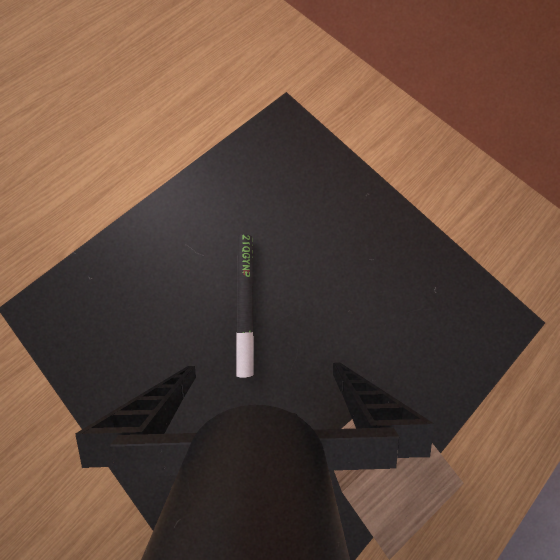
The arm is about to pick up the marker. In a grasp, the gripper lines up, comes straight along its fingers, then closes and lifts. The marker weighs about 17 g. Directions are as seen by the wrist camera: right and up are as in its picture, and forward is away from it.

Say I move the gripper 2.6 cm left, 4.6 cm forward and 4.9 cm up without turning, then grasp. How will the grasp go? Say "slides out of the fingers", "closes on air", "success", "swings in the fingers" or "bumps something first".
success

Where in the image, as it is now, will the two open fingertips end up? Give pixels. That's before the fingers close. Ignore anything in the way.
[187, 303] and [296, 301]

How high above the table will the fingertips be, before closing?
0.8 cm
